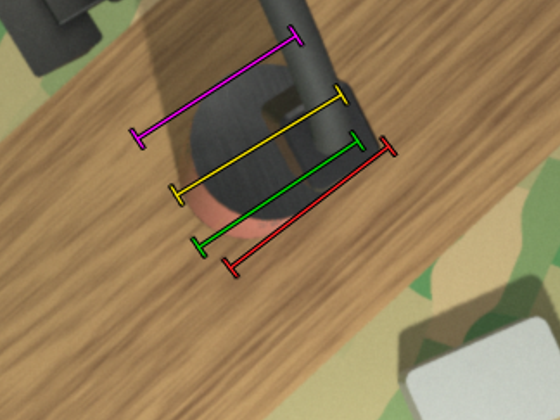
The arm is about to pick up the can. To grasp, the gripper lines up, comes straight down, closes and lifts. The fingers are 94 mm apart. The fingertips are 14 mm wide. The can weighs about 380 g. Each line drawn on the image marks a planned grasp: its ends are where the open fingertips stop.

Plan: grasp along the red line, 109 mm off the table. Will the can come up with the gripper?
No.
